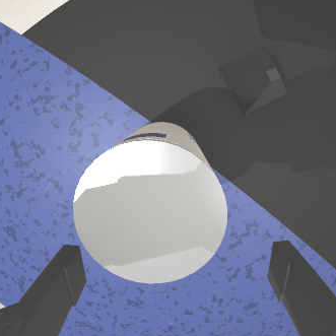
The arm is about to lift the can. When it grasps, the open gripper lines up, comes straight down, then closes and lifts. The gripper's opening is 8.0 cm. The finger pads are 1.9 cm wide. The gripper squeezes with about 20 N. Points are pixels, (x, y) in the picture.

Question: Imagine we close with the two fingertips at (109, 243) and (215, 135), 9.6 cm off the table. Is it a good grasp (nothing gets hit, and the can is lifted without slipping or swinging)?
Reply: Yes
